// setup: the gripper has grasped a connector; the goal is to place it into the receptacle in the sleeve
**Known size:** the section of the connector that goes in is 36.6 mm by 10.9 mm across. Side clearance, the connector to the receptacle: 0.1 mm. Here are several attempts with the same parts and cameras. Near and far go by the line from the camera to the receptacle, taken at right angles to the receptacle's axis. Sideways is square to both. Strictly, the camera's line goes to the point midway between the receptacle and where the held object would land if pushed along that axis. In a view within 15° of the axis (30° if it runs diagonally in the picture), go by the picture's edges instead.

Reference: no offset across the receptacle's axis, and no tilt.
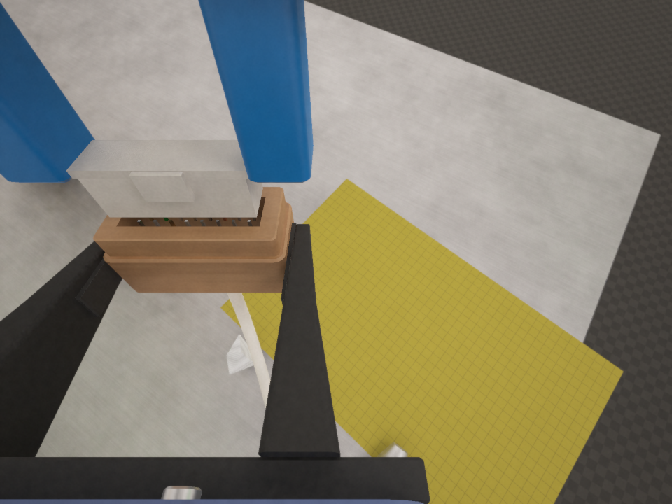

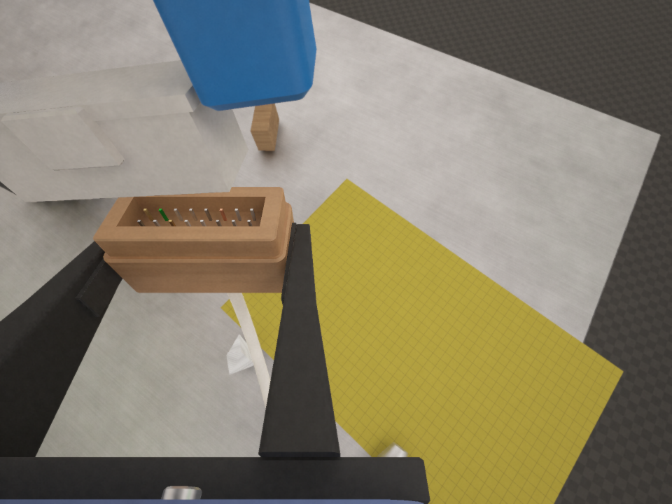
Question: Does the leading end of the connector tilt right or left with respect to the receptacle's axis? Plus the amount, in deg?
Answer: Right, 5°
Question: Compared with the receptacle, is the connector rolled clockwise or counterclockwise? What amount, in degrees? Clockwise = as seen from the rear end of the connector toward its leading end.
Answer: Clockwise, 5°
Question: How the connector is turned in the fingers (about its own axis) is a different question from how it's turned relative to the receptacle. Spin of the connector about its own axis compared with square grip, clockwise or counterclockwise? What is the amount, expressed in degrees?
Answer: Clockwise, 5°
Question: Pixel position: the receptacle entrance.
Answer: [194, 210]
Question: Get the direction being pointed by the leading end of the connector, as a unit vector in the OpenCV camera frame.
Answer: [0.13, 0.62, 0.77]
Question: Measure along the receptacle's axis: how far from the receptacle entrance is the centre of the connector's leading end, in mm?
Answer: 24.8 mm

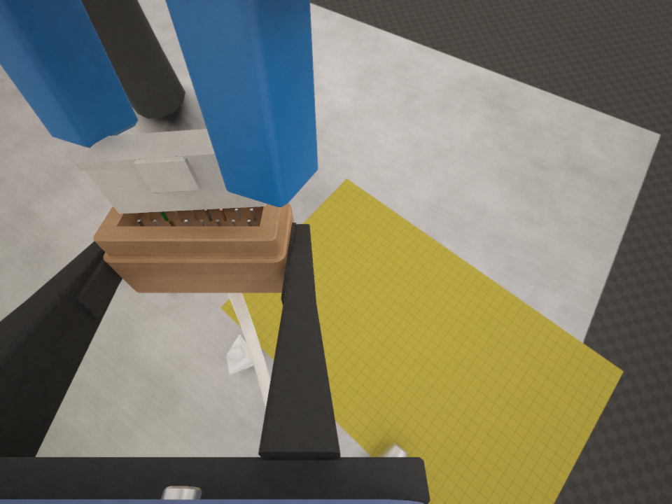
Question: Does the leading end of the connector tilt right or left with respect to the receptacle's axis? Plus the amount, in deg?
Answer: Right, 2°
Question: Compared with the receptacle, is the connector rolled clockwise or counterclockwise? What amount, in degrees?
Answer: Clockwise, 1°
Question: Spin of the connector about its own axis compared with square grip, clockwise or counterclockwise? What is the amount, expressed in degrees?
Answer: Counterclockwise, 24°
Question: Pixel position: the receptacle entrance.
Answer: [194, 210]
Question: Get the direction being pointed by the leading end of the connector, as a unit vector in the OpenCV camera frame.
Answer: [0.08, 0.66, 0.74]
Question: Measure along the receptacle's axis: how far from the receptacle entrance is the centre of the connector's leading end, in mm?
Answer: 5.5 mm

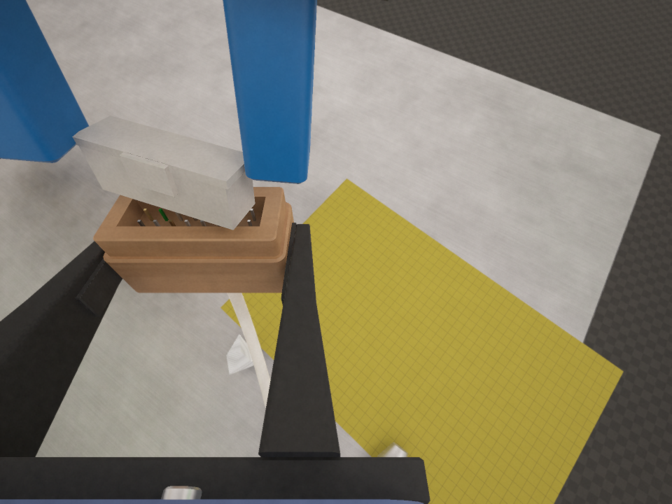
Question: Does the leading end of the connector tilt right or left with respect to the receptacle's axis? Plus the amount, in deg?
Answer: Left, 7°
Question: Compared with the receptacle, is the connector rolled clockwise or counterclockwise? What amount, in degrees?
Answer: Clockwise, 18°
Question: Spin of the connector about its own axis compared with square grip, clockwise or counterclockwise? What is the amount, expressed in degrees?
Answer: Clockwise, 18°
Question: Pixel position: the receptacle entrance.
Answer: [194, 210]
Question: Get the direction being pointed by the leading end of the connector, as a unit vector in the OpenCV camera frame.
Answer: [-0.11, 0.67, 0.74]
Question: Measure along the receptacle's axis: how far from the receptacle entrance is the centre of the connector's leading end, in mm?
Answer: 4.1 mm
